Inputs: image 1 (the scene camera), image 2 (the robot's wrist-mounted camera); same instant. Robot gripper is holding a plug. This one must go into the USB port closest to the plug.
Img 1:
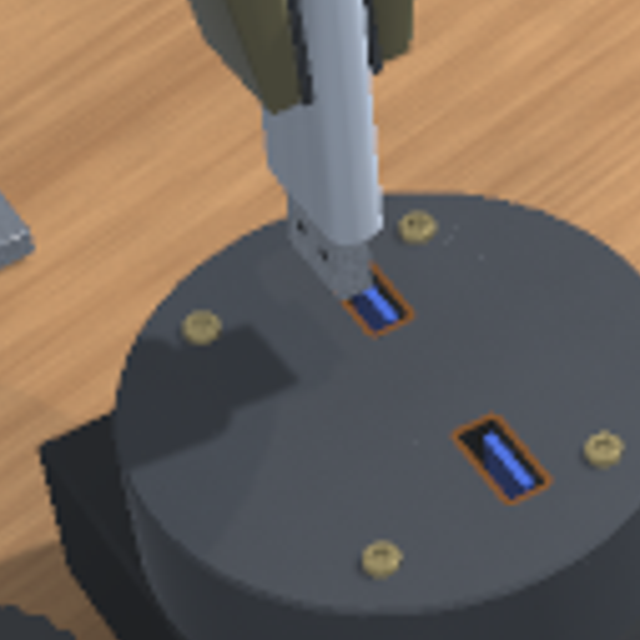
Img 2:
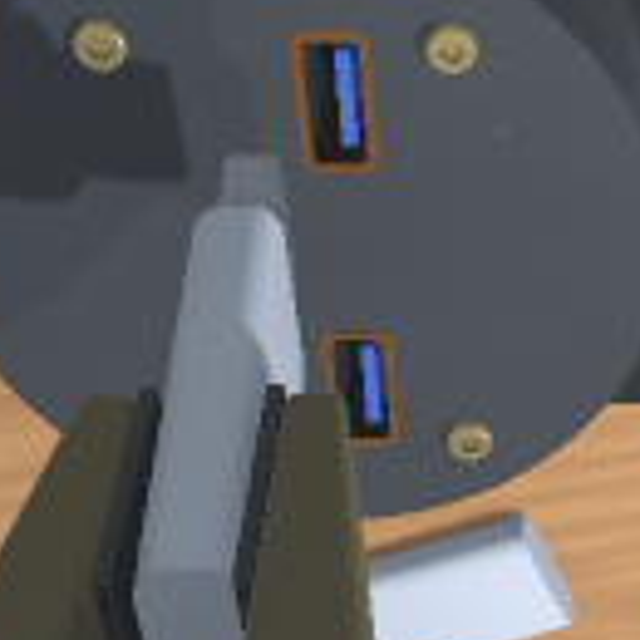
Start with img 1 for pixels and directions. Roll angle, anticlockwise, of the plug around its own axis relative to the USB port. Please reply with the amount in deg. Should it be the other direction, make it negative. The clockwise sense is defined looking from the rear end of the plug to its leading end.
2
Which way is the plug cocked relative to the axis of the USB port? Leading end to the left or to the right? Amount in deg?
2° left
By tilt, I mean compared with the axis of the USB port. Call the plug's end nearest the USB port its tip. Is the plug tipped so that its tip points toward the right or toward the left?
Its tip points toward the left.
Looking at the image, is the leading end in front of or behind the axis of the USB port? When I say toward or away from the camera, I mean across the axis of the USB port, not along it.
in front
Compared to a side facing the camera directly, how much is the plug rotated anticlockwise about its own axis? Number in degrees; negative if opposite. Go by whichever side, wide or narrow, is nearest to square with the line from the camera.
26
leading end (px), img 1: (331, 266)
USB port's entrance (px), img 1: (366, 294)
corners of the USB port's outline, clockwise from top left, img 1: (324, 272), (360, 255), (410, 316), (374, 333)
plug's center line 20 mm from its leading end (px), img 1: (320, 148)
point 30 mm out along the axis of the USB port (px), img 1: (340, 122)
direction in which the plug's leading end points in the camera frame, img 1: [-0.03, 0.65, 0.76]
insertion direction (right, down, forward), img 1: [0.01, 0.64, 0.77]
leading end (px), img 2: (261, 212)
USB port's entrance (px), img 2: (335, 103)
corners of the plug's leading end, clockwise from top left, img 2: (225, 154), (279, 152), (296, 268), (245, 270)
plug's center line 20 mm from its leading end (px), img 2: (243, 357)
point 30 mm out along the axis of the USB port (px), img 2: (302, 303)
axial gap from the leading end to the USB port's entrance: 12 mm
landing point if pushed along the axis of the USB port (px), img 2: (276, 139)
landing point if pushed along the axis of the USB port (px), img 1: (342, 331)
